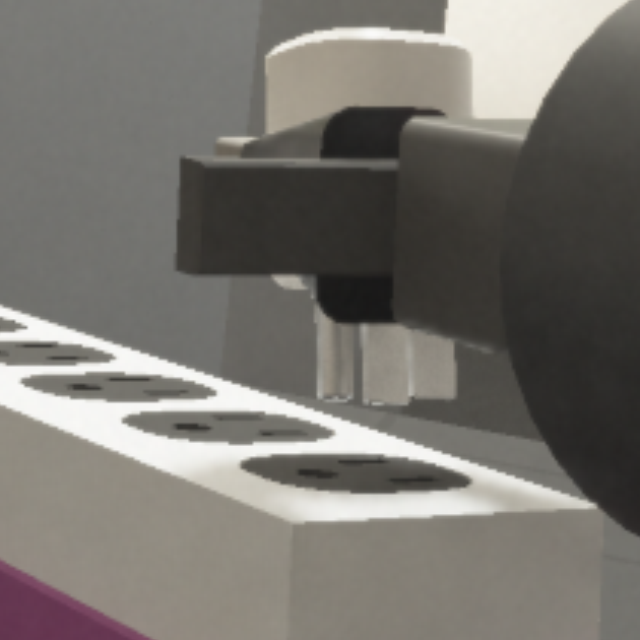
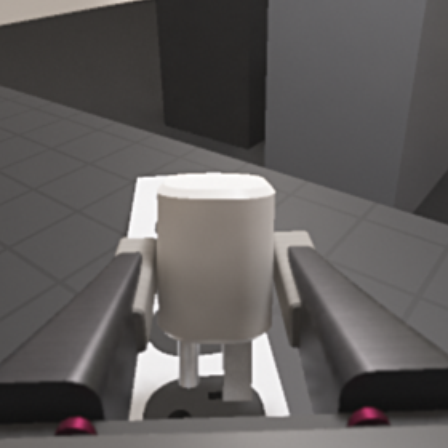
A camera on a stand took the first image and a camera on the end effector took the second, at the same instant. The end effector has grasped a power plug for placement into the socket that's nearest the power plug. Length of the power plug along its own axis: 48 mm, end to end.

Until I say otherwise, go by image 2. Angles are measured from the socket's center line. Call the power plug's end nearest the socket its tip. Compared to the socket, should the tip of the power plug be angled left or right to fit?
Right.
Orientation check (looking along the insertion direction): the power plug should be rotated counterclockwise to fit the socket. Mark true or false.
True
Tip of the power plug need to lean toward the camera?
No
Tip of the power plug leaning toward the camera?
Yes
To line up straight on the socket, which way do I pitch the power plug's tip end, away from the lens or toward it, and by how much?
Away from the lens, 13°
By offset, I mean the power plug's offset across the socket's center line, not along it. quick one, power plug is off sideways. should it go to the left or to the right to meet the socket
to the left
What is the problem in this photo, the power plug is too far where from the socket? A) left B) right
B
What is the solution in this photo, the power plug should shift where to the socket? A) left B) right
A
